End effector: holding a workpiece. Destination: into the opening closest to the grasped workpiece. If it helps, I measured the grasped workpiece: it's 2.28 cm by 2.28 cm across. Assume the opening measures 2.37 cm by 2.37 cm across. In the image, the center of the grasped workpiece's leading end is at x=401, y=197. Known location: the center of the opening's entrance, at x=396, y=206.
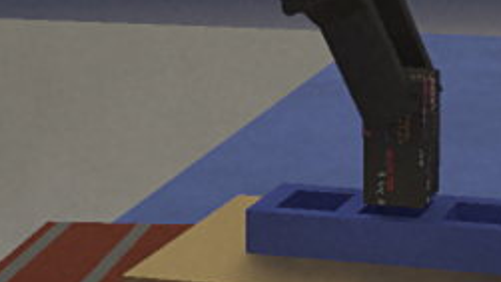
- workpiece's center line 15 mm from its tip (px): x=401, y=158
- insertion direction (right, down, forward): [-0.02, 0.99, 0.17]
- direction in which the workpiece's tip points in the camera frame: [-0.02, 0.99, 0.17]
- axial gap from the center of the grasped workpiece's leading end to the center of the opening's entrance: 5.6 mm
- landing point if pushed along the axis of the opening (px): x=401, y=212
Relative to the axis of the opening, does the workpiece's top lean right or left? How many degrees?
0°
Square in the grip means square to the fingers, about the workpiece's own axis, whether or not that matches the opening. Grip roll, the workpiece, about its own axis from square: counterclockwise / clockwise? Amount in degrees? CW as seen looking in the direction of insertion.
0°
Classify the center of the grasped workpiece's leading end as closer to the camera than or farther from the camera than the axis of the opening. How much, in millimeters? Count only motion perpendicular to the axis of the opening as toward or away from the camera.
Hard to tell from this view: somewhere between 11.0 mm closer and 0.0 mm. A closer look or another angle would help.
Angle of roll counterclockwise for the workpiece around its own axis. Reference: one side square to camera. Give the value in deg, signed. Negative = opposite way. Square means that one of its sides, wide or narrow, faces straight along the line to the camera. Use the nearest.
-17
